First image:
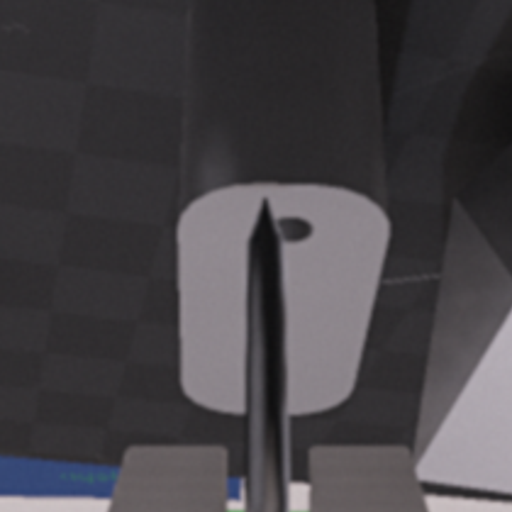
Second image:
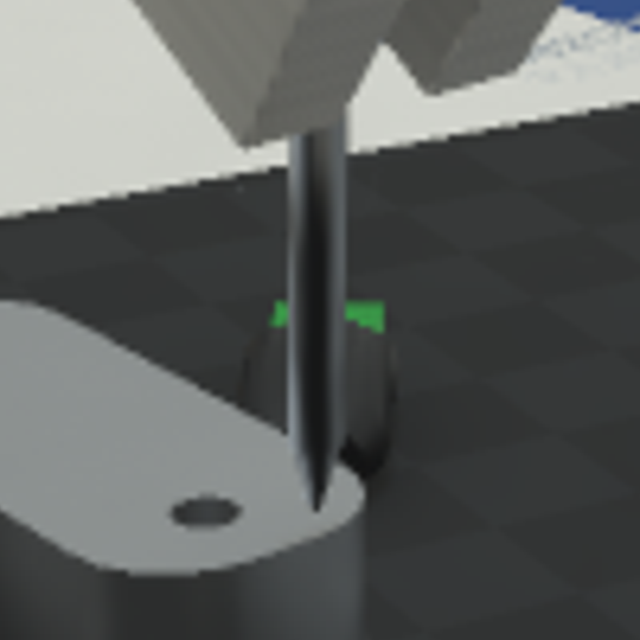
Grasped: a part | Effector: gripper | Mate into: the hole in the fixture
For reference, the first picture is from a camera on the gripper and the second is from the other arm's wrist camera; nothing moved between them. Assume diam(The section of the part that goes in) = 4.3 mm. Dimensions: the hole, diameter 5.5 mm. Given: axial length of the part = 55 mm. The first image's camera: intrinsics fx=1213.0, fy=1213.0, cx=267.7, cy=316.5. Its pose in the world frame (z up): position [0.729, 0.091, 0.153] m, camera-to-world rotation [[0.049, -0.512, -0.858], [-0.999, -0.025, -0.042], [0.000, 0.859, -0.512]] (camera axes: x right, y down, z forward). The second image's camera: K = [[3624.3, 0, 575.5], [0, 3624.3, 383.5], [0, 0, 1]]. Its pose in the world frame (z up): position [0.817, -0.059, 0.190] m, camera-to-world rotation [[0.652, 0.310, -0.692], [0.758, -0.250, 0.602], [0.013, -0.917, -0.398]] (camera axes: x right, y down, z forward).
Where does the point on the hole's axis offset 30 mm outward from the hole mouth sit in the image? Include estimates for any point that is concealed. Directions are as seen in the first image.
(293, 464)
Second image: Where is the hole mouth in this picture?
(205, 512)
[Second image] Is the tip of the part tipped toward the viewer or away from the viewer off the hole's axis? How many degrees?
away, 2°
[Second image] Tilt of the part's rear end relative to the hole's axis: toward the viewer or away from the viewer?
toward
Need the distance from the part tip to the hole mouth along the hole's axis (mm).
2.6 mm
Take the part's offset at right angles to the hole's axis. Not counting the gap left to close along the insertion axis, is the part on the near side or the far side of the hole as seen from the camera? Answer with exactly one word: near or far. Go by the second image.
near
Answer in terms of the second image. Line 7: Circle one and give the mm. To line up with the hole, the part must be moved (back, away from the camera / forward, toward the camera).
Back, away from the camera, 5.6 mm
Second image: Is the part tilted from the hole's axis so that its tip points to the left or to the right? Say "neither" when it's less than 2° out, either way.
neither
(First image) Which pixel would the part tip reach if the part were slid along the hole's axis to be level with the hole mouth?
(265, 180)
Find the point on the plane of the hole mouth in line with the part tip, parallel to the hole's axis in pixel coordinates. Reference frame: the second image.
(315, 542)
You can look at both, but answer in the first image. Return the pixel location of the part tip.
(265, 199)
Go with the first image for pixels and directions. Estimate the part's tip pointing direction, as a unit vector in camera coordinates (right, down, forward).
[-0.01, -0.84, 0.55]
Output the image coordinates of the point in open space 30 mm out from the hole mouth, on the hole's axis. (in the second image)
(194, 137)
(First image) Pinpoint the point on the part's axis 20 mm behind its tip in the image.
(266, 355)
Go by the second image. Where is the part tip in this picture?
(315, 511)
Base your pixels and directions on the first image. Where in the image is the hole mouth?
(290, 229)
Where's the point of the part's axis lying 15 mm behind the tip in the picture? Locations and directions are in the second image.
(316, 326)
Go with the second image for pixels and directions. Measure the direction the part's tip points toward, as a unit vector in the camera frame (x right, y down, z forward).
[-0.04, 0.90, 0.43]
